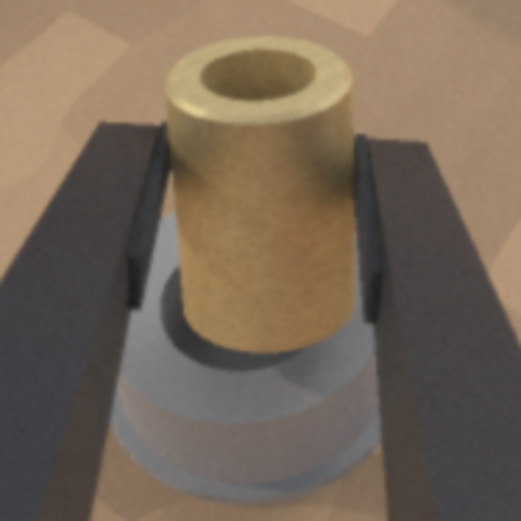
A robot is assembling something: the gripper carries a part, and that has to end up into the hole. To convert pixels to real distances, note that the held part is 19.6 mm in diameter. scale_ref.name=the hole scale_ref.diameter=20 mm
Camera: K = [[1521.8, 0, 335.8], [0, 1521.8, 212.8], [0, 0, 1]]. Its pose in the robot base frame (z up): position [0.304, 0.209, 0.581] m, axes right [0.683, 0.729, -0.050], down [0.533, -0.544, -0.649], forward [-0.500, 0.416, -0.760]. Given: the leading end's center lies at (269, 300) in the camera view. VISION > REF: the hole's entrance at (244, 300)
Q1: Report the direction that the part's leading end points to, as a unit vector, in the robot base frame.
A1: [0.20, -0.23, -0.95]

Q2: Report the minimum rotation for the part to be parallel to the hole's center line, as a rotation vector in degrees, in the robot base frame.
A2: [13, 12, 0]

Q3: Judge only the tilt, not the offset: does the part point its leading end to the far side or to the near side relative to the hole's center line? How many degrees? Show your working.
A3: If it were straight, the part would be seen about 38° from end-on
It's seen about 55° from end-on
Its top leans 55 - 38 = 17° to the far side, so its leading end points to the near side
=> near side, 17°

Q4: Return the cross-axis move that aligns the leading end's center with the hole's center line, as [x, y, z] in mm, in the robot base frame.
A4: [-4.6, -0.3, 0.0]

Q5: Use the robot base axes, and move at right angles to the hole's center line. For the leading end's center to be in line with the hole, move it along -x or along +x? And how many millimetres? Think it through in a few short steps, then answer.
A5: Move right ≈ -2.9 mm, along [0.57, 0.82, 0.00]
Move to the far side ≈ 3.7 mm, along [-0.82, 0.57, 0.00]
x: -2.9 × 0.57 + 3.7 × -0.82 = -4.7 mm
=> -x, 4.7 mm

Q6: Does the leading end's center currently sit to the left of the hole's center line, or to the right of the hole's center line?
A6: right

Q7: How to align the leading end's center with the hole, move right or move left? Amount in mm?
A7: left, 2.9 mm

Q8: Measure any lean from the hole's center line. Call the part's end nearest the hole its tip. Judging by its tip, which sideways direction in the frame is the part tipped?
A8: Left

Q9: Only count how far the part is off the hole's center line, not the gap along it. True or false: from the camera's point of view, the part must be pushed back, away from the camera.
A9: True
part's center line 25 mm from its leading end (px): (259, 105)
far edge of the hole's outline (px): (235, 236)
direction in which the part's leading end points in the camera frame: [0.02, 0.85, 0.52]
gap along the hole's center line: 4.1 mm
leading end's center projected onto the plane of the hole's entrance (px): (272, 322)
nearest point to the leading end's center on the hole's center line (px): (241, 279)
